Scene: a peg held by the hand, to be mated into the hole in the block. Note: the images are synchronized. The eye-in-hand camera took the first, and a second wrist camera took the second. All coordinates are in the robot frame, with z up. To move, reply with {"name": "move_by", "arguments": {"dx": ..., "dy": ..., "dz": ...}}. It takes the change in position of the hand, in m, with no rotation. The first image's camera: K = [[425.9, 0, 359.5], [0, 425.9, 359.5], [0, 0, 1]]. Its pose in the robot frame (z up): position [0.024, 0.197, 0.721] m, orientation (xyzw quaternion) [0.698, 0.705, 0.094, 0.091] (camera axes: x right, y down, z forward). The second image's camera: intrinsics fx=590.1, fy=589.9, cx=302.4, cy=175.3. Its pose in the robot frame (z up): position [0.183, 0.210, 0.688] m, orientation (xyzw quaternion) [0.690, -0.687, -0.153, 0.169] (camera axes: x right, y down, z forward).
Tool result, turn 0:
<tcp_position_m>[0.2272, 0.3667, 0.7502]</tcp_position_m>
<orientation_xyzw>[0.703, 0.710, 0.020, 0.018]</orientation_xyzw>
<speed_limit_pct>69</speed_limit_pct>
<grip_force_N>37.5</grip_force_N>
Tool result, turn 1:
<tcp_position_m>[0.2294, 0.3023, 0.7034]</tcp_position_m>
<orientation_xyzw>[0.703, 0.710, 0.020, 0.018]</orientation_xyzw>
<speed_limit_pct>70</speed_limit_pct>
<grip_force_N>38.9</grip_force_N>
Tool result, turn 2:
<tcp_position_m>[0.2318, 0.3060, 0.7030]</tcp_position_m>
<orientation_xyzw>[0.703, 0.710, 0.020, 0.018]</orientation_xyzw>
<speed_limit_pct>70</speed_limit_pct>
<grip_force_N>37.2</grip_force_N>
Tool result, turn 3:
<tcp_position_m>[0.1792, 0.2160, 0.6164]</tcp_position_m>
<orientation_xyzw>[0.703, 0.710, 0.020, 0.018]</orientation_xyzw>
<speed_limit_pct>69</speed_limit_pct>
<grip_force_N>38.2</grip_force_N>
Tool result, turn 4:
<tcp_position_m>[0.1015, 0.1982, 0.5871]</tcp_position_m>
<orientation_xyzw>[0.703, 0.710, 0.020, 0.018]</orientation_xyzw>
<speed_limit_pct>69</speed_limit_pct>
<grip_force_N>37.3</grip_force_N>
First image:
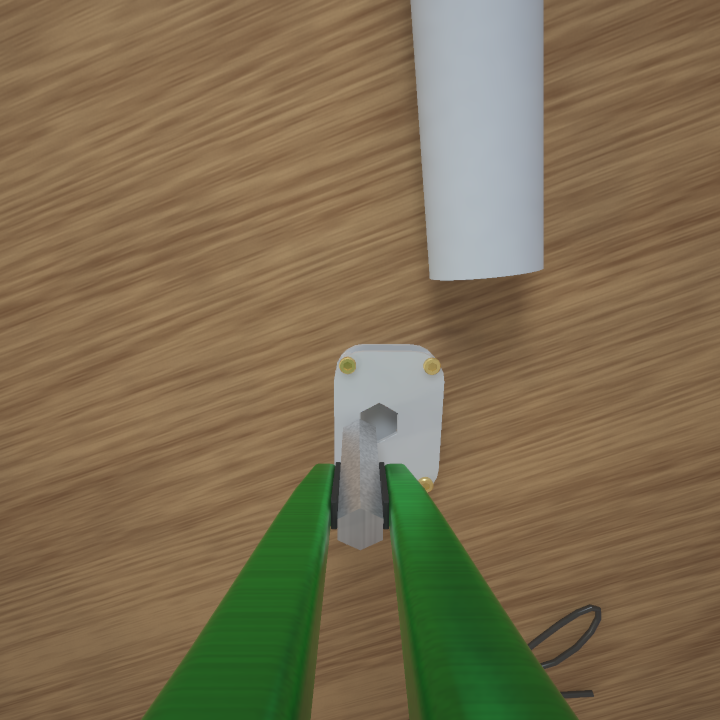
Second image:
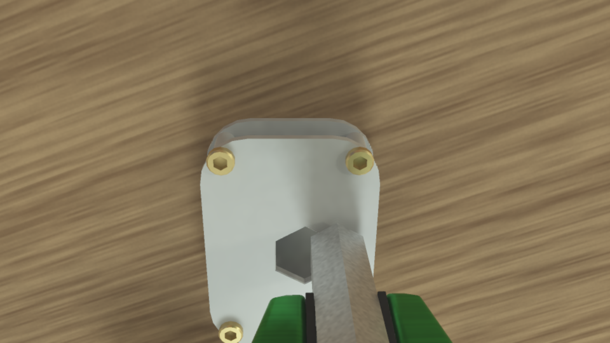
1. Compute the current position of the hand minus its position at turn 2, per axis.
[-0.1303, -0.1078, -0.1159]
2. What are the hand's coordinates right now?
[0.1015, 0.1982, 0.5871]
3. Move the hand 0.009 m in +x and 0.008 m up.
{"name": "move_by", "arguments": {"dx": 0.0090, "dy": 0.0000, "dz": 0.0080}}
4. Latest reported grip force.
37.3 N
